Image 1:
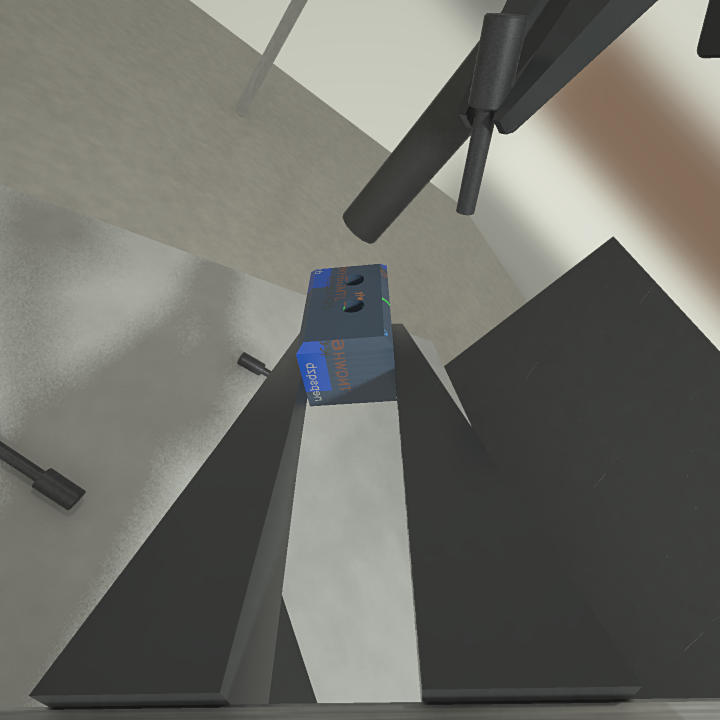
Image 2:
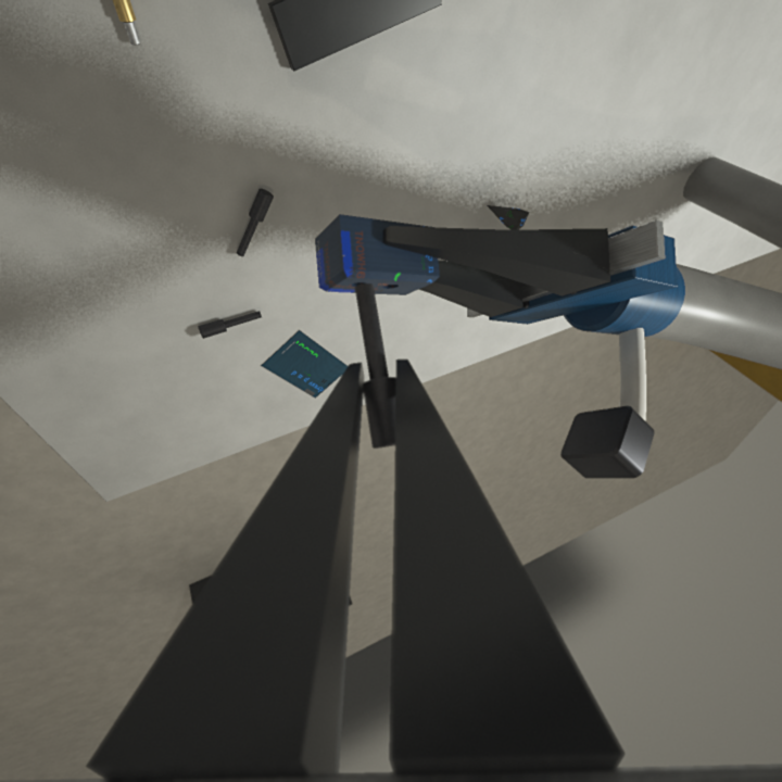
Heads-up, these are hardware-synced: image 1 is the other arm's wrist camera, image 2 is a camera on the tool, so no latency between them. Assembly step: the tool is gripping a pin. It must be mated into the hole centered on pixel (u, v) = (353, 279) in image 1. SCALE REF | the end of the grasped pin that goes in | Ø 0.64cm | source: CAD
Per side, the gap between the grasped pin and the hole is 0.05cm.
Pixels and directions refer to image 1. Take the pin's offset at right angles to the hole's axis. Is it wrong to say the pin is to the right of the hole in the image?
No

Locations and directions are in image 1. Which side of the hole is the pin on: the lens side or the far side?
the far side

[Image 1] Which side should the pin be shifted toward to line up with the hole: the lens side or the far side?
the lens side

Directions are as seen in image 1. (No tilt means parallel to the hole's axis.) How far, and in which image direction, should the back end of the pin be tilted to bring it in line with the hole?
8.3° to the left

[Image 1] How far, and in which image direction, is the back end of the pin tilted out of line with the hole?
8.3° to the right

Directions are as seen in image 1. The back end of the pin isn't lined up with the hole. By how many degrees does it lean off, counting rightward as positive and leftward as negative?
+8.3°
